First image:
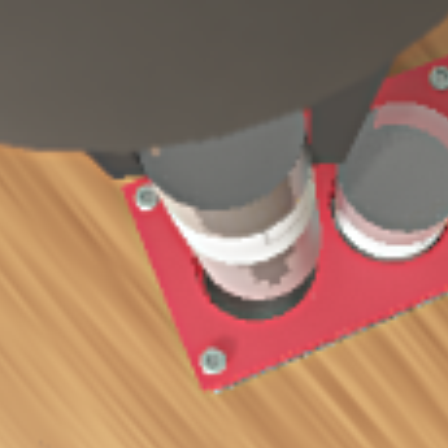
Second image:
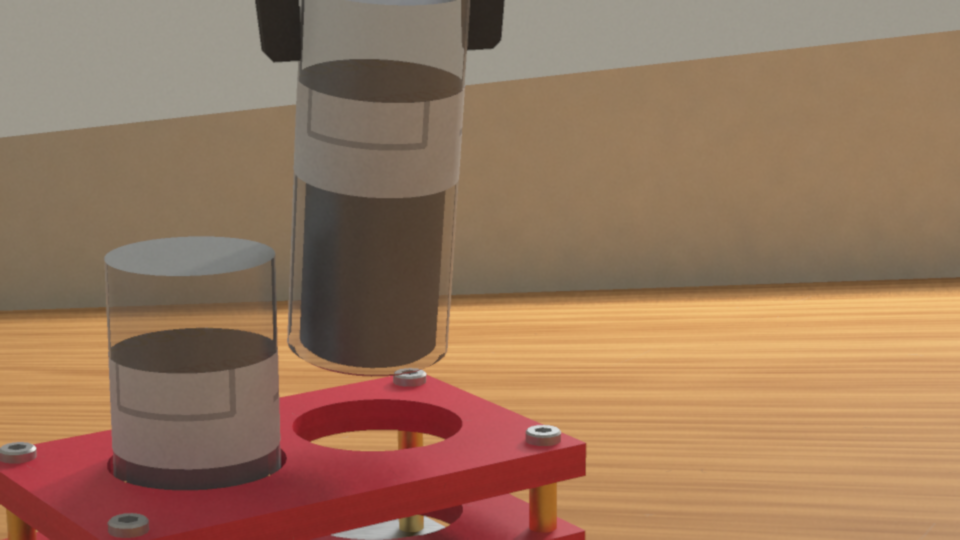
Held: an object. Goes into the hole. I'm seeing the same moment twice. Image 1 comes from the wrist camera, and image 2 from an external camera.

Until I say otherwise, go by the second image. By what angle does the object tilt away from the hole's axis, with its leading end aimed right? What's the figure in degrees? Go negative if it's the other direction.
-4
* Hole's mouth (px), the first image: (255, 258)
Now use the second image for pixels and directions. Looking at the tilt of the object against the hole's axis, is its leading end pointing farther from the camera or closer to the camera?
Farther
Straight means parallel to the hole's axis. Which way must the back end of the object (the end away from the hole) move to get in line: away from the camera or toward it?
Away from the camera
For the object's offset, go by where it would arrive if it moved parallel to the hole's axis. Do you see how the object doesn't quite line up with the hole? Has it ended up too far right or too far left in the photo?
It's ended up too far left.
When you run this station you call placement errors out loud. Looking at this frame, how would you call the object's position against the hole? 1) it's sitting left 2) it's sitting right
1
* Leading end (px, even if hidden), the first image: (260, 239)
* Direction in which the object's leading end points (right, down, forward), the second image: [-0.06, 0.94, 0.33]
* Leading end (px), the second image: (367, 349)
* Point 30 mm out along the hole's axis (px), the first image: (247, 237)
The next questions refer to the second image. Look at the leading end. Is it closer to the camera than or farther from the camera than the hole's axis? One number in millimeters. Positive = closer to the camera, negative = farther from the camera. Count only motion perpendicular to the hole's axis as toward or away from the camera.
+2.4
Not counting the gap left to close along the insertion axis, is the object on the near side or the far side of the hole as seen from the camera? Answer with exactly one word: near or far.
near
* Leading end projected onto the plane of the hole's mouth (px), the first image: (263, 250)
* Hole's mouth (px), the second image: (377, 424)
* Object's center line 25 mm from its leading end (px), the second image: (374, 217)
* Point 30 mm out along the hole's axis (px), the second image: (375, 264)
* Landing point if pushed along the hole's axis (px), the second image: (368, 428)
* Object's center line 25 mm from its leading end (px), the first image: (247, 206)
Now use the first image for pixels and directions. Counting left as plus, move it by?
1.9 mm
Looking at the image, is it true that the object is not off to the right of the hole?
No
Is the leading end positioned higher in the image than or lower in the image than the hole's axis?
Higher
